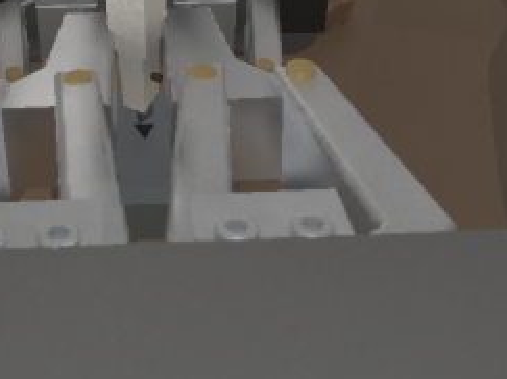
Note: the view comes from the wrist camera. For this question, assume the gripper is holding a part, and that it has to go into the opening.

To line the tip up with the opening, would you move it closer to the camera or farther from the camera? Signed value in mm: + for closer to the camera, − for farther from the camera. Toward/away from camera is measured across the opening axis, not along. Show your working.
Tip at (142, 116), opening at (144, 129)
Gap along the axis ≈ 1.8 mm
Pushed straight in, it lands at (142, 121)
Its miss has a component of 7.6 px farther from the camera
Scale that way ≈ 3.81 px/mm
Offset = 7.6 / 3.81 = 2.0 mm
So: 2.0
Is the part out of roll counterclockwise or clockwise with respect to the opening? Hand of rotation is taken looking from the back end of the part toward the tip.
clockwise
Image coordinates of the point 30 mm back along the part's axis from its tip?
(137, 15)
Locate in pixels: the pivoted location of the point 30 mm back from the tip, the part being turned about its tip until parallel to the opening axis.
(141, 15)
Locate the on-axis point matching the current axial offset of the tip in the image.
(144, 124)
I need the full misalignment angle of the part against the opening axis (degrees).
1 degree
